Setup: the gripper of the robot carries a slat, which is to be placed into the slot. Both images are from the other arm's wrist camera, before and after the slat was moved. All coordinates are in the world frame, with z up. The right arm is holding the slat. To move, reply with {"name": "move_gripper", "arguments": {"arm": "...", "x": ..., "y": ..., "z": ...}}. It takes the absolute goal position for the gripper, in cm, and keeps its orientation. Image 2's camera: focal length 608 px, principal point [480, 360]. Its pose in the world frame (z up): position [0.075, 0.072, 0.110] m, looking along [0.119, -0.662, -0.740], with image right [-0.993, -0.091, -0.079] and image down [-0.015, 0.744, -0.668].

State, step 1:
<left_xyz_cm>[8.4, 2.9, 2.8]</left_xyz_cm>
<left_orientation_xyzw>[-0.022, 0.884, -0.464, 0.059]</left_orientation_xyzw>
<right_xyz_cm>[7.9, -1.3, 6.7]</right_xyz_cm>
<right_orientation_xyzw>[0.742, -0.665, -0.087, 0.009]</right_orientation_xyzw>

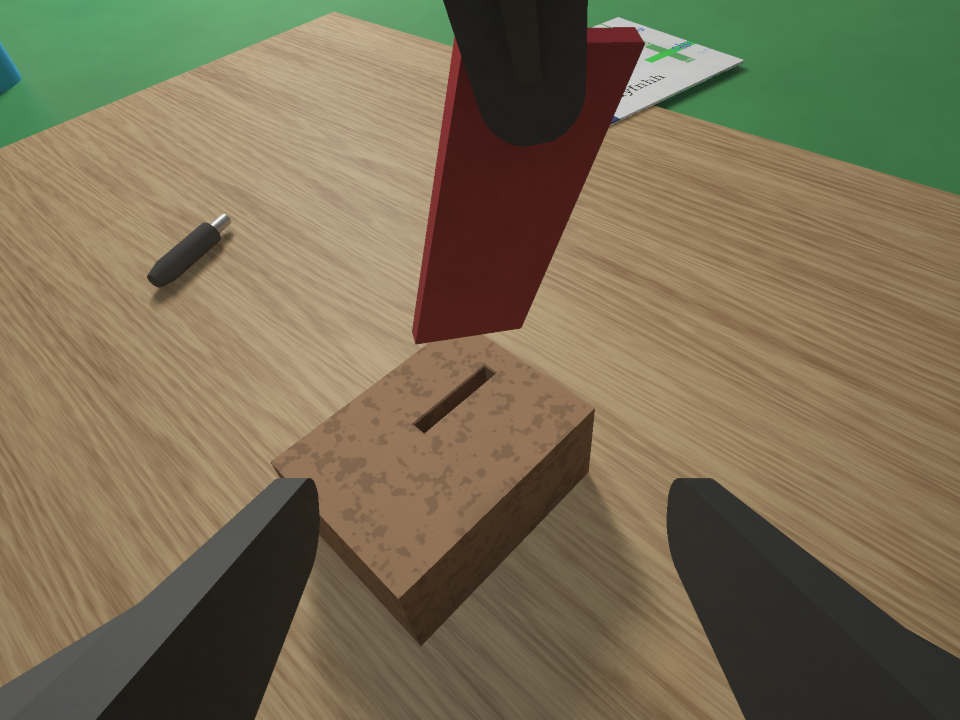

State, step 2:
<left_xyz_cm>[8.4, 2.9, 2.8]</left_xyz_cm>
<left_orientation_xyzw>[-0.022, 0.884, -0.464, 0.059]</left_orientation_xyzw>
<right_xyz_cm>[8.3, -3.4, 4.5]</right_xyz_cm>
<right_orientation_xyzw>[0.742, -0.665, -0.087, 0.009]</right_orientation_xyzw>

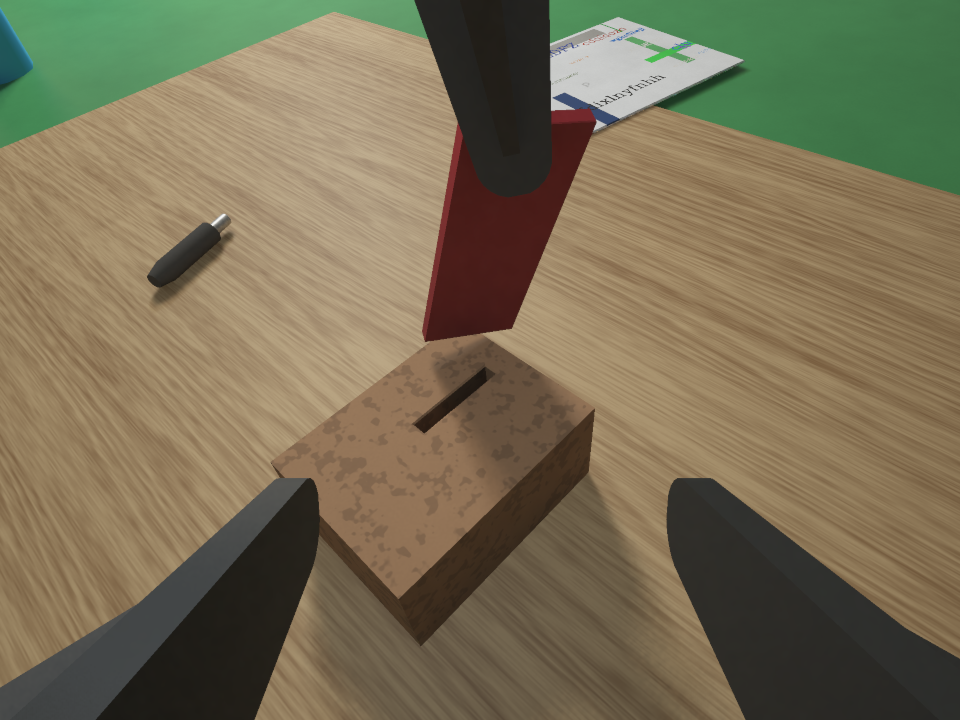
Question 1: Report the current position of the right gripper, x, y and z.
[8.3, -3.4, 4.5]
